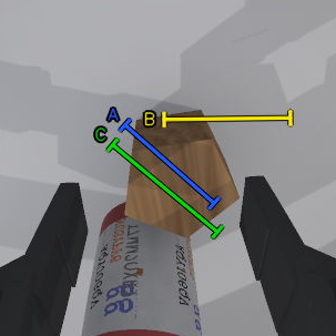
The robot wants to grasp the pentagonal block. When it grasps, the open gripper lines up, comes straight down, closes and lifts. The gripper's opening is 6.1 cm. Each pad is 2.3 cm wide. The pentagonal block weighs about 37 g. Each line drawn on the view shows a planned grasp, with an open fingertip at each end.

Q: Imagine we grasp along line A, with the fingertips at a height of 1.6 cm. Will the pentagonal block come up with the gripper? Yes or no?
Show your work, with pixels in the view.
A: Open fingertips: (125, 125) and (214, 203)
Way in: clear.
The fingers overlap it by 1.9 cm from their tips.
Width at the pads: 4.9 cm
Once gripped, the pads press on it head-on.
Weight: about 37 g
Center of mass: (177, 171), 0.2 cm horizontally from the middle of where it's gripped
The pads can hold that.
Answer: Yes
